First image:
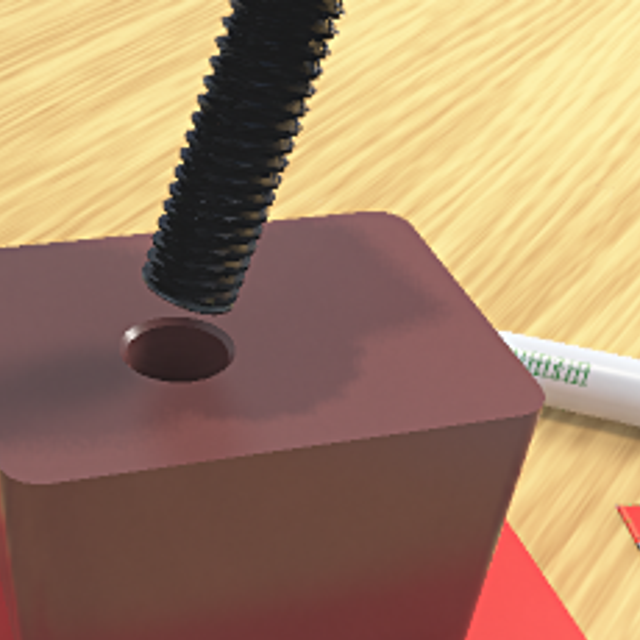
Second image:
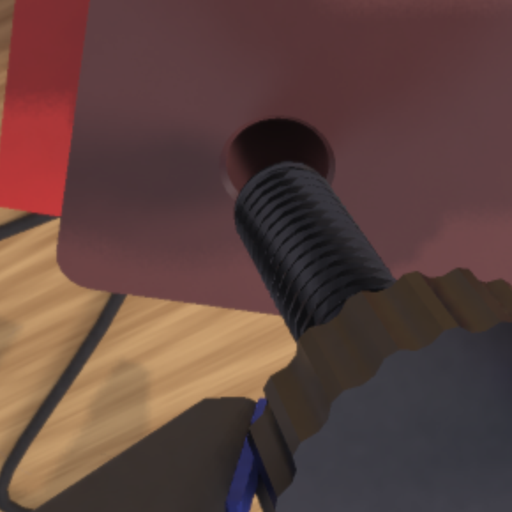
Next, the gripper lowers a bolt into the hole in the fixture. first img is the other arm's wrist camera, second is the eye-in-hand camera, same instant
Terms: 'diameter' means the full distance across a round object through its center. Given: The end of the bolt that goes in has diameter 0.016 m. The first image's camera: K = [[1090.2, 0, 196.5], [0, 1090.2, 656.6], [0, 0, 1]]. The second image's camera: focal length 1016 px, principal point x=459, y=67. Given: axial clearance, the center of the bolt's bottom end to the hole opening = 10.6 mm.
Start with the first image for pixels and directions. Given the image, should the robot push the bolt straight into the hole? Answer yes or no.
No. Tilt the bolt's back end 17 deg left and 9 deg towards the camera, pivoting on its leading end. Move the bolt 1.3 mm left. Then guide it straight in.
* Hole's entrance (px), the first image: x=177, y=348
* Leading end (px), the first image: x=186, y=291
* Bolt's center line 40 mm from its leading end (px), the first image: x=282, y=17
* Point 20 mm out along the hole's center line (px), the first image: x=180, y=233
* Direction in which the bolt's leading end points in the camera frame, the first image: [-0.33, 0.72, 0.61]
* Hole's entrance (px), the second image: x=277, y=167
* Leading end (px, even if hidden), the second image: x=281, y=204
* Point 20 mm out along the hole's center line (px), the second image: x=272, y=231
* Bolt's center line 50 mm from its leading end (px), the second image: x=406, y=409
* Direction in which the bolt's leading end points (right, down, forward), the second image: [-0.44, -0.37, 0.82]
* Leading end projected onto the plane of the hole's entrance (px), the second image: x=283, y=172
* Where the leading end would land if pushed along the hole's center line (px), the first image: x=185, y=350
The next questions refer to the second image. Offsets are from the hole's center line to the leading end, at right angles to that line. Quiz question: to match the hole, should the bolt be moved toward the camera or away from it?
Toward it
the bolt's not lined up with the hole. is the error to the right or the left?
to the right
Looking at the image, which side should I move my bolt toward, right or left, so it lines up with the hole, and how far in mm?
Left, 1.0 mm
